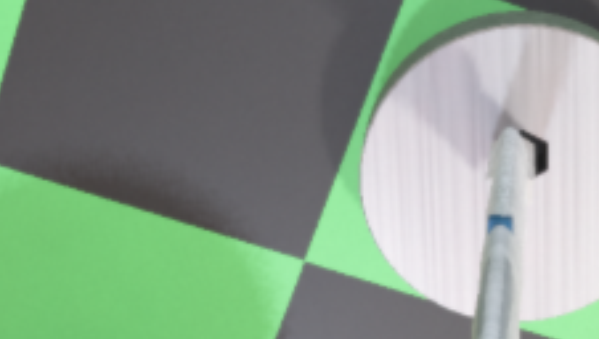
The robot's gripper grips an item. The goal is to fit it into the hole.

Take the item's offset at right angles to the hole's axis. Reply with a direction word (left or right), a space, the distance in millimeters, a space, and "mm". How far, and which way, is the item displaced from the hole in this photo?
left 1.1 mm
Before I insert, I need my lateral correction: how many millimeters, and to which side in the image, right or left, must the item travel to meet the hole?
1.1 mm, right
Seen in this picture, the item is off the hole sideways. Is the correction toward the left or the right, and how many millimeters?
Toward the right, 1.1 mm
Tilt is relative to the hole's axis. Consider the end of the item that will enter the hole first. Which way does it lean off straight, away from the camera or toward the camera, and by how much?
Toward the camera, 7°
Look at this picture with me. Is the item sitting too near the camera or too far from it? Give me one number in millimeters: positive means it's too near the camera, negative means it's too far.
+1.0 mm
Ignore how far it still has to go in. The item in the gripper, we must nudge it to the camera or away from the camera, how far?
Away from the camera, 1.0 mm.
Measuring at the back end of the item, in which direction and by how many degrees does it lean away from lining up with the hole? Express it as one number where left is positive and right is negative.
+8°
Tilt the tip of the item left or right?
Left
